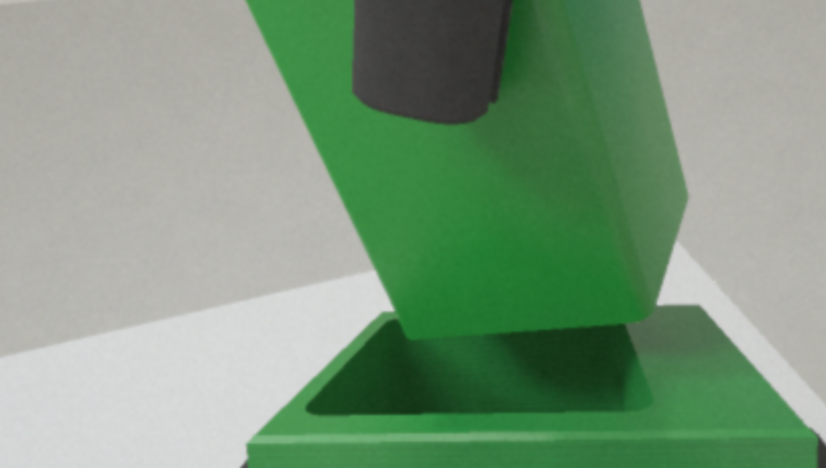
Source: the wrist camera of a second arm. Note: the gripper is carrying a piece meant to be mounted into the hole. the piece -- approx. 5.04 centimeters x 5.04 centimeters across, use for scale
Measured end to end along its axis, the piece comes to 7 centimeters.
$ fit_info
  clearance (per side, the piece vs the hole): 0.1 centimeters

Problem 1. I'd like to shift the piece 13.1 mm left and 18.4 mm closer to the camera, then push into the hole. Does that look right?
Not yet. Swing the piece's back end 17° right and 14° farther from the camera, pivoting on its leading end. Turn it 21° counterclockwise, as seen from its back end. Then make that move, and push it straight in.
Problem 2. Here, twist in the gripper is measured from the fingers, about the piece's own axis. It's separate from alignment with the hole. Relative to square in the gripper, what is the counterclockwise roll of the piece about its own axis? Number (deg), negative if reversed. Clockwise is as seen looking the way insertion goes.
-11
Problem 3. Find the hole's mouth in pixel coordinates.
(492, 353)
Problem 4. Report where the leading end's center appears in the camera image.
(555, 260)
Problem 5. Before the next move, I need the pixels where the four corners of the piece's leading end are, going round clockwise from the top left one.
(497, 223), (691, 191), (651, 321), (400, 340)
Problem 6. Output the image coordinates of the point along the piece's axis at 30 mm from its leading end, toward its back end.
(508, 127)
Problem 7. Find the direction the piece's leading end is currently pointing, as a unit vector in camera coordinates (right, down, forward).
[0.32, 0.87, 0.37]
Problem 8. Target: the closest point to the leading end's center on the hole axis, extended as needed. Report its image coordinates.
(488, 282)
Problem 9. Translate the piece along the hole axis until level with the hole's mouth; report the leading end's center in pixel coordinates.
(557, 322)
